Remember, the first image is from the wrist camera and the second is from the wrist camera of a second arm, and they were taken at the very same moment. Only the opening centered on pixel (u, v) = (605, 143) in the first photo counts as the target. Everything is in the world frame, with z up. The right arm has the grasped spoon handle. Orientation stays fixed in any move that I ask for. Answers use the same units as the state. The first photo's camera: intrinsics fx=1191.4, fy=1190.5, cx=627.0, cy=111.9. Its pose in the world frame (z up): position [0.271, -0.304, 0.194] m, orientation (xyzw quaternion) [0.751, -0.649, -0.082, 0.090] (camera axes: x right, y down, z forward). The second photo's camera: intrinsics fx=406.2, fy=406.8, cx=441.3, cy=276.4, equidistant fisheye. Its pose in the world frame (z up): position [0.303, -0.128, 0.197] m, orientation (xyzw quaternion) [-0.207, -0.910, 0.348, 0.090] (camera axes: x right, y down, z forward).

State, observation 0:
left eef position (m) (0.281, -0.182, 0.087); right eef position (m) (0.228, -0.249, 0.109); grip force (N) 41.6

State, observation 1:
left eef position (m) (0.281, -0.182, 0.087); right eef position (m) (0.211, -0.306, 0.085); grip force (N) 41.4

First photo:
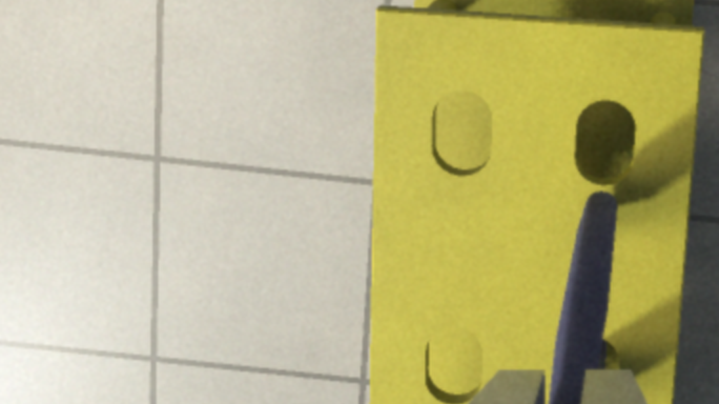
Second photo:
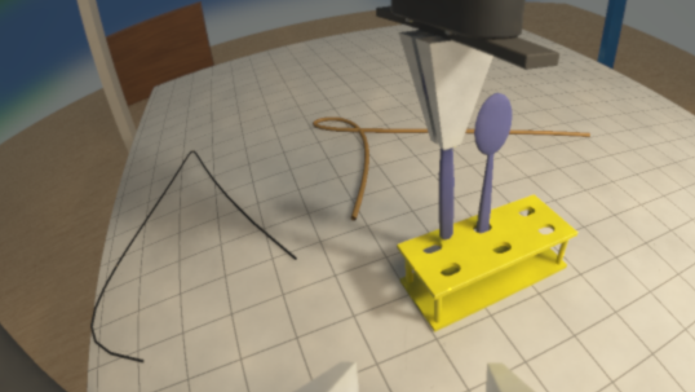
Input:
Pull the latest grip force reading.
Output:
41.4 N

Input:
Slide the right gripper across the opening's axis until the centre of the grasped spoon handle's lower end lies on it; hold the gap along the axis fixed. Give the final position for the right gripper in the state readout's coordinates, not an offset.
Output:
(0.222, -0.306, 0.085)

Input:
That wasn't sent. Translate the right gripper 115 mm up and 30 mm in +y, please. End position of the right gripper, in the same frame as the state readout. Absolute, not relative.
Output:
(0.211, -0.276, 0.200)

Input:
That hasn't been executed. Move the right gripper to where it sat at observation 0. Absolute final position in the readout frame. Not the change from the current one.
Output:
(0.228, -0.249, 0.109)
